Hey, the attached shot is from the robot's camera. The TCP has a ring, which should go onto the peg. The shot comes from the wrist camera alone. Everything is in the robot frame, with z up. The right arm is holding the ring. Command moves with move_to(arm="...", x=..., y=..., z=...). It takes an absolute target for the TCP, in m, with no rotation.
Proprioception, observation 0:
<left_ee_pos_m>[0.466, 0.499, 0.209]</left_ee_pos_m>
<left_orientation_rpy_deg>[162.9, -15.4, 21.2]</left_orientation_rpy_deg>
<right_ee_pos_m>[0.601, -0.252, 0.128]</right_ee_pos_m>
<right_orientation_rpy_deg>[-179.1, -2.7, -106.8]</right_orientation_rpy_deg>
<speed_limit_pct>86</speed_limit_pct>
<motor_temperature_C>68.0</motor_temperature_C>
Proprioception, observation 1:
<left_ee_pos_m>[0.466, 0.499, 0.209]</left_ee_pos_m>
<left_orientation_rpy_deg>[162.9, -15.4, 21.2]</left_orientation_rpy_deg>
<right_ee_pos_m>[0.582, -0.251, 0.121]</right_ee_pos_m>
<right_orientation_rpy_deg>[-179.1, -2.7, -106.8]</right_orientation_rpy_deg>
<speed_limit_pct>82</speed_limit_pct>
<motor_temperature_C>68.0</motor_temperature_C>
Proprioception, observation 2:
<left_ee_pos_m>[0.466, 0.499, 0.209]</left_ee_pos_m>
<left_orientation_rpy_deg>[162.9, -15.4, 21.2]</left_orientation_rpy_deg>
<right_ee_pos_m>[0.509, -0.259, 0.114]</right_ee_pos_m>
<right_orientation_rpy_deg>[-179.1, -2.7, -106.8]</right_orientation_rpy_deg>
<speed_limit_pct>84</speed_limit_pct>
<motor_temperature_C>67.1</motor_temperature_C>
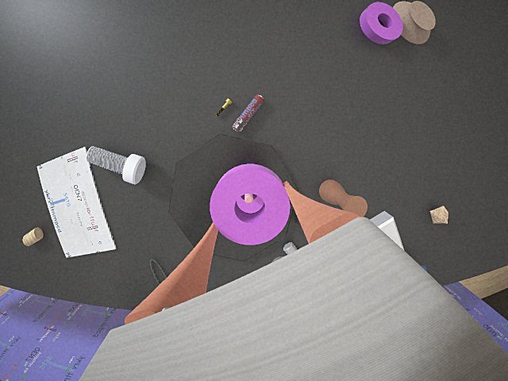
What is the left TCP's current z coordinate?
0.209 m
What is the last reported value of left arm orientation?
[162.9, -15.4, 21.2]
